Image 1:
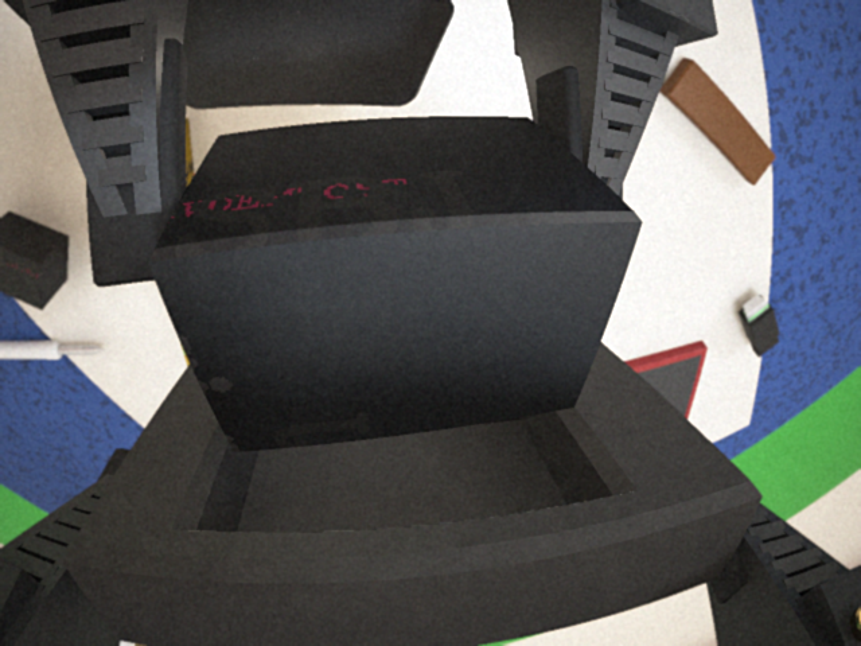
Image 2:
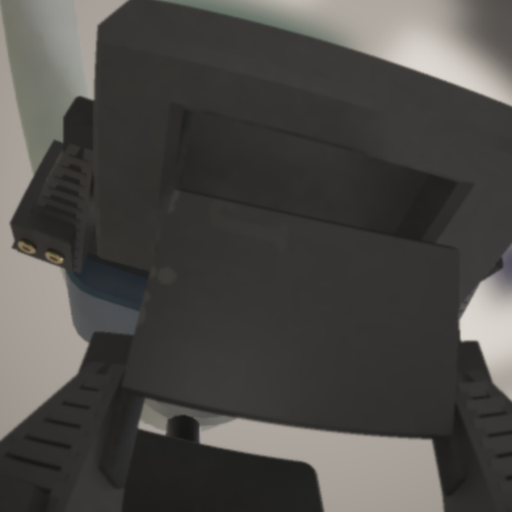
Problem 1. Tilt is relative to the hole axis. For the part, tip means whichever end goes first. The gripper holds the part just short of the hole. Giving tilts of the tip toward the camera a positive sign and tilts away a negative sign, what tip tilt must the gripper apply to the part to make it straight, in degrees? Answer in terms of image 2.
-21°

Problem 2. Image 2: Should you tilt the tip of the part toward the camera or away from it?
away

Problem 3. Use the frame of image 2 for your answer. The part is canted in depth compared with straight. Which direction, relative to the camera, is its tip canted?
Toward the camera

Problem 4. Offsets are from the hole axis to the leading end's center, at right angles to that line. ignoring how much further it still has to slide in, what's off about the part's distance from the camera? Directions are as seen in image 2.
it's too close

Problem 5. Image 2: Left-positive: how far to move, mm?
1.1 mm

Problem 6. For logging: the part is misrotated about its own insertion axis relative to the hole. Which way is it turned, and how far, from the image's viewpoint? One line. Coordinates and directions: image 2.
counterclockwise 4 degrees

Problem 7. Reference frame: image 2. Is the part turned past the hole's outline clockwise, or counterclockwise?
counterclockwise

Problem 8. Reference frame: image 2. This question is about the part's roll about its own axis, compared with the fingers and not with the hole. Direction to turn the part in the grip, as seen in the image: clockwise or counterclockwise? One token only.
counterclockwise

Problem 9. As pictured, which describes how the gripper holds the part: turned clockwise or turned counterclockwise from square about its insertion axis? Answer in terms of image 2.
It's held turned clockwise from square.

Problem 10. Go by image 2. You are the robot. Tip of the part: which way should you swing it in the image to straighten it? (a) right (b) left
b

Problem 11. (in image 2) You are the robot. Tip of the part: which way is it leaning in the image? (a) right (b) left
a

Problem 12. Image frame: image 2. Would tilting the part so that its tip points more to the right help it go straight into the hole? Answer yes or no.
no
